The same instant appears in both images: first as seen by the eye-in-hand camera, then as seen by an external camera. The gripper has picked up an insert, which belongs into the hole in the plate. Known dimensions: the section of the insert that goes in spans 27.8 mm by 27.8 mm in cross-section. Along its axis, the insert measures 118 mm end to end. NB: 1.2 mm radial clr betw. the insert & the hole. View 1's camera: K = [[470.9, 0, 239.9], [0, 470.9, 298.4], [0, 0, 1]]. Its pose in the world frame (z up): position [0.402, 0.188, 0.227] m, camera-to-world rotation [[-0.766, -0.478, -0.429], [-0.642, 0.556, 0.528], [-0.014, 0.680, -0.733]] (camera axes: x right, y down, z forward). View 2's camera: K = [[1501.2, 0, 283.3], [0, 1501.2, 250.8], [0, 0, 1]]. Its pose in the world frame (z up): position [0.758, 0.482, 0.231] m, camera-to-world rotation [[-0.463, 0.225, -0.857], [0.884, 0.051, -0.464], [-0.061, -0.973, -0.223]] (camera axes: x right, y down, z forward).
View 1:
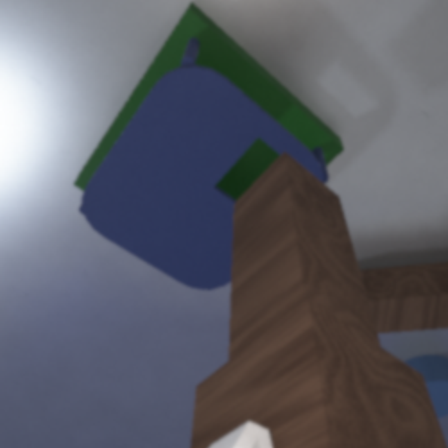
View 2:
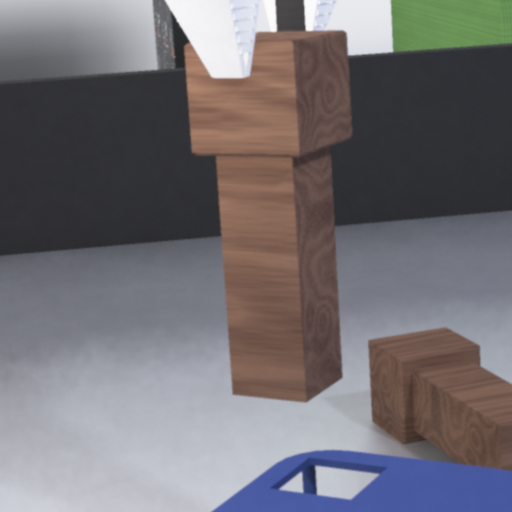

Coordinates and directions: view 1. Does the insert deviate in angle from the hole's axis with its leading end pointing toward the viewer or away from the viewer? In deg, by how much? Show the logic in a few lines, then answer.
If it were straight, the insert would be seen about 31° from end-on
It's seen about 32° from end-on
Its tail end leans 32 - 31 = 1° away from the viewer, so its leading end points toward the viewer
Answer: toward, 1 degree

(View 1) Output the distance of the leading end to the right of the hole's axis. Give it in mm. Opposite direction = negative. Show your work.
Leading end at [286, 200], hole at [261, 183]
Gap along the axis ≈ 31.5 mm
Pushed straight in, it lands at [281, 161]
Its miss has a component of 21.8 px to the right
Scale that way ≈ 2.34 px/mm
Offset = 21.8 / 2.34 = 9.3 mm
Answer: 9.3

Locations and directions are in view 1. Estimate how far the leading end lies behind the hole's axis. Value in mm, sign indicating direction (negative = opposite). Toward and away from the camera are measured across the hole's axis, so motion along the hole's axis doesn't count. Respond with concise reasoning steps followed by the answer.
View 1: leading end at [286, 200], hole at [261, 183]
View 2: leading end at [288, 386], hole at [329, 477]
Let g be the gap along the axis, d the offset away from view 1's camera, and s the offset to the right in view 1
s ≈ 9.3 mm
In view 1 it looks 6.5 mm out along the axis: 0.49 g + 0.87 d - 0.04 s = 6.5
In view 2 it looks 31.3 mm out along the axis: 0.93 g + 0.12 d + 0.35 s = 31.3
Solving: g = 31.4 mm, d = -9.8 mm
Answer: -9.8
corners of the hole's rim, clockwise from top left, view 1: [258, 136], [310, 179], [264, 224], [213, 187]
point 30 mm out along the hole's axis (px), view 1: [263, 222]
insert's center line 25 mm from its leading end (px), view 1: [290, 240]
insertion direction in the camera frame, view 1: [0.01, -0.68, 0.73]
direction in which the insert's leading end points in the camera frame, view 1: [0.01, -0.68, 0.73]
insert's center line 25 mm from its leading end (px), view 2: [283, 315]
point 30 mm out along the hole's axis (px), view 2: [324, 393]
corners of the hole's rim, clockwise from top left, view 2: [269, 488], [309, 457], [387, 467], [350, 499]
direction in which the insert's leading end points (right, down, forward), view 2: [0.06, 0.97, 0.22]
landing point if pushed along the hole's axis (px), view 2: [293, 473]

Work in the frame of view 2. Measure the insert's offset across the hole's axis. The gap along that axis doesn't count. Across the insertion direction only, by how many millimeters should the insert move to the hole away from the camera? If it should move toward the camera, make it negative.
-5.8 mm

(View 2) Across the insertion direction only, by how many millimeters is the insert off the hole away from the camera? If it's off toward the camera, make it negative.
+5.8 mm
